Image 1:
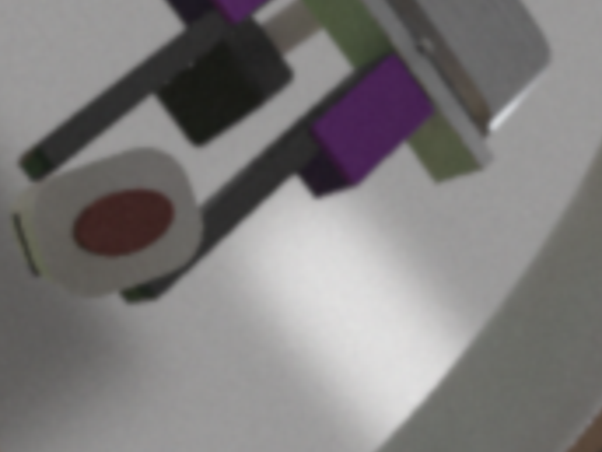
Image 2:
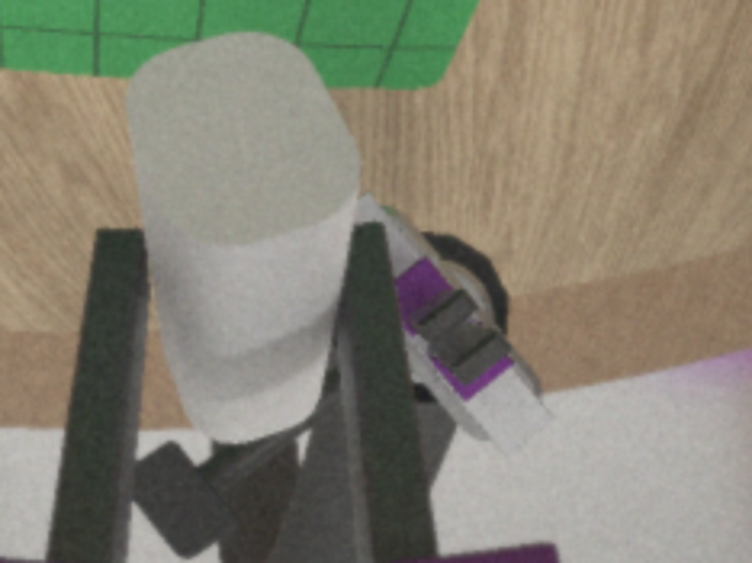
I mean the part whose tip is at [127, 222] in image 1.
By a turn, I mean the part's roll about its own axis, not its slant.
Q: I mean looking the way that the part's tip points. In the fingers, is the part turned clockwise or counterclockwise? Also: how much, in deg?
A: counterclockwise, 19 degrees
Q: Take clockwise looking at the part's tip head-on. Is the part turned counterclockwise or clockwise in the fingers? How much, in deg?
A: clockwise, 19 degrees
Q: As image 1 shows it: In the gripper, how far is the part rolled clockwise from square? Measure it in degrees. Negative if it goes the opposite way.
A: 19
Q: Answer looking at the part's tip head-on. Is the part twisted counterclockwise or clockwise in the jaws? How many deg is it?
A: clockwise, 19 degrees
